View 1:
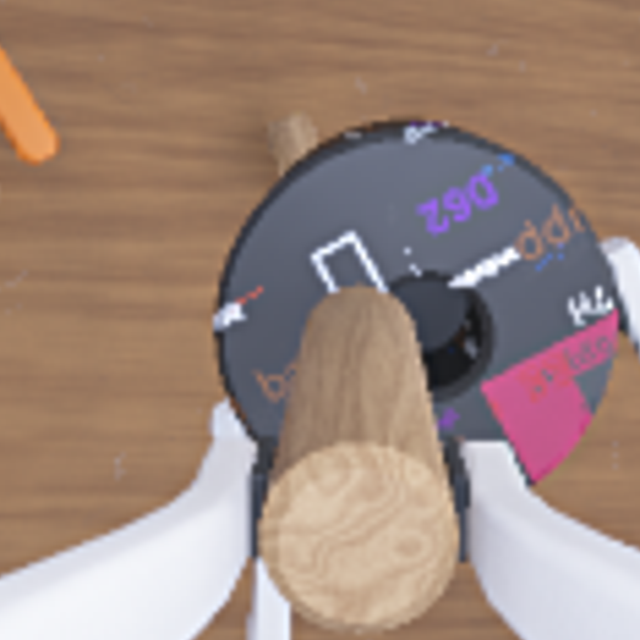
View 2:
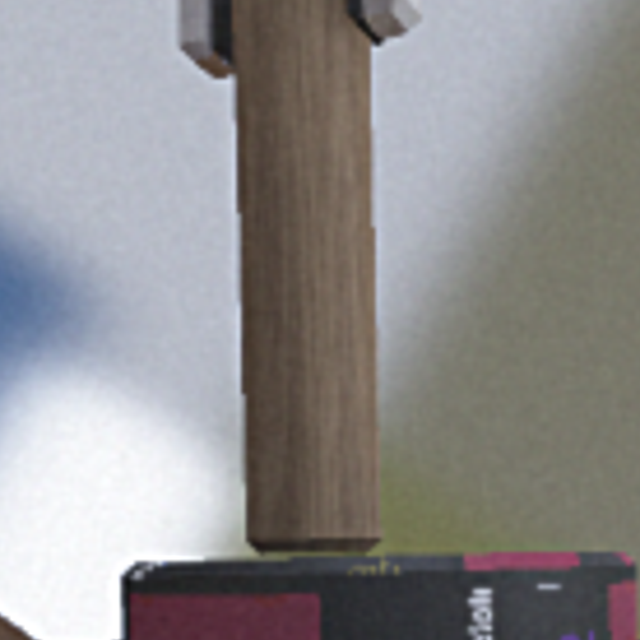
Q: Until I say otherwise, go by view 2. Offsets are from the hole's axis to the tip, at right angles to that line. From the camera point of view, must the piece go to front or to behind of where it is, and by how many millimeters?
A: To front, 5.1 mm

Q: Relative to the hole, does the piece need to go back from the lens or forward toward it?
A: Forward toward the lens, 5.1 mm.

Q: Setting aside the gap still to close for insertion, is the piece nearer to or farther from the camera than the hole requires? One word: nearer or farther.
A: farther

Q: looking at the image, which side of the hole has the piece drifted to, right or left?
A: left

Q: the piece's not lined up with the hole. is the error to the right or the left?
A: to the left
